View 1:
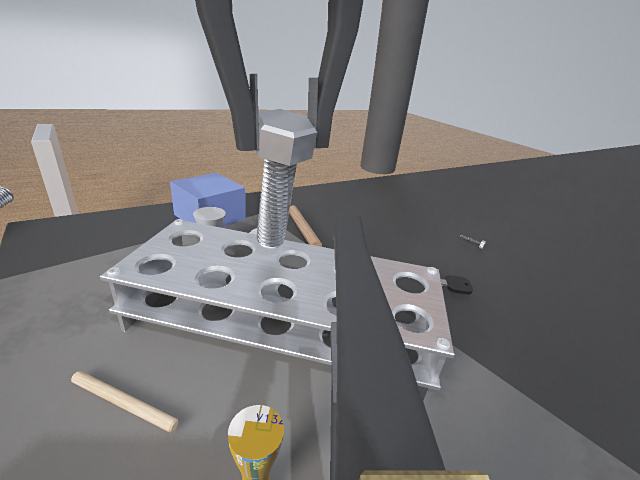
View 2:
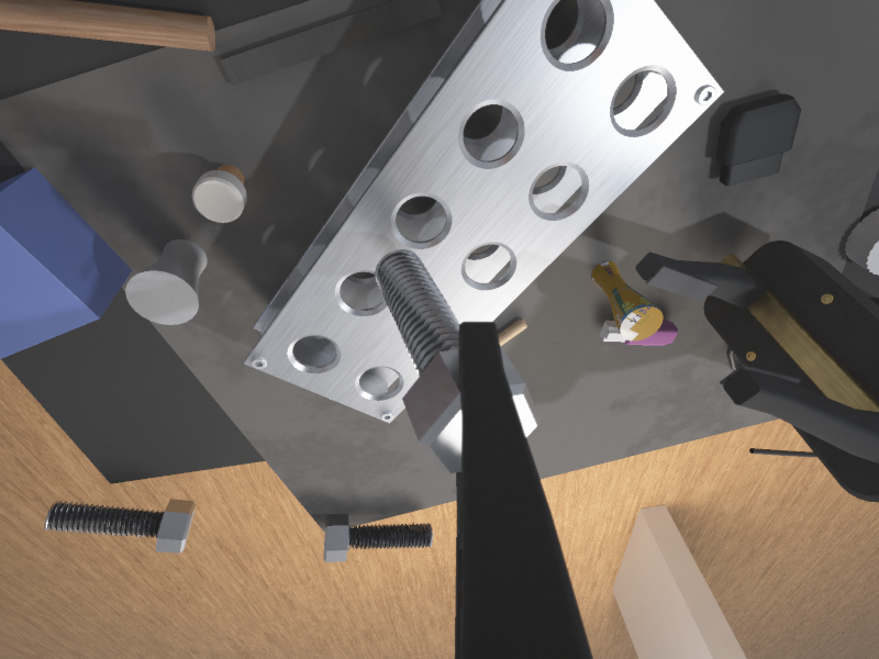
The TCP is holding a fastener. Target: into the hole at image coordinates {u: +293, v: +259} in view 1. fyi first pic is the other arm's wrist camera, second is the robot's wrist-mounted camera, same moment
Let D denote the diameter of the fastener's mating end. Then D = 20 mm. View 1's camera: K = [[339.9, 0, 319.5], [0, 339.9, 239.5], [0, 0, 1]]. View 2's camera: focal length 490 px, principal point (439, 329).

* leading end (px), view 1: (270, 239)
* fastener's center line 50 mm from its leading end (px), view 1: (278, 179)
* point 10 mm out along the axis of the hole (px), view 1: (294, 247)
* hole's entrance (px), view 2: (421, 222)
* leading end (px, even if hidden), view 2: (398, 270)
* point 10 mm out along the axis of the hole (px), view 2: (424, 233)
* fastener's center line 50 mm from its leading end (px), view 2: (439, 348)
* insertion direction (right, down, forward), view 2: [-0.12, -0.62, 0.77]
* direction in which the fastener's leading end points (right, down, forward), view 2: [-0.32, -0.59, 0.74]
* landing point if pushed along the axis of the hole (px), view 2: (396, 254)
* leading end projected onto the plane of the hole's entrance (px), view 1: (269, 254)
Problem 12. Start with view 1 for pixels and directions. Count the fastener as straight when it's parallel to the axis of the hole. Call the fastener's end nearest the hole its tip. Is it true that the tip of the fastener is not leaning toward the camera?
Yes
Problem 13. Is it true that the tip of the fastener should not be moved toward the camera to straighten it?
No
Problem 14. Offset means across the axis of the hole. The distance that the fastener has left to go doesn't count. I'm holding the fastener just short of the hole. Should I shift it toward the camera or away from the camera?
I should shift it toward the camera.
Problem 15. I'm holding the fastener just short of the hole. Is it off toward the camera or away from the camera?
It's off away from the camera.
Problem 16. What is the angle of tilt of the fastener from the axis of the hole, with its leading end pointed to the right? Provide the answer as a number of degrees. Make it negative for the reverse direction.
-5
